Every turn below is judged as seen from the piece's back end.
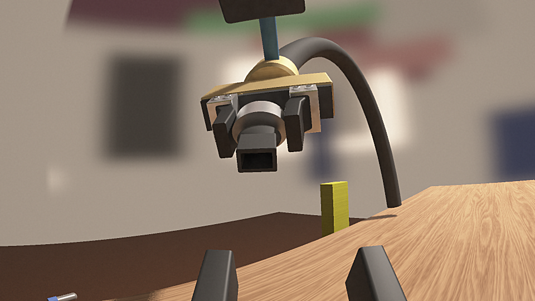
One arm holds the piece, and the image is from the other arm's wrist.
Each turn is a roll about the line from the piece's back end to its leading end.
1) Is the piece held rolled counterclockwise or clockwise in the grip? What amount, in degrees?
counterclockwise, 6 degrees
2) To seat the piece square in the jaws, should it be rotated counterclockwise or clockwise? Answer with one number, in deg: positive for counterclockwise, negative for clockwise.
-6
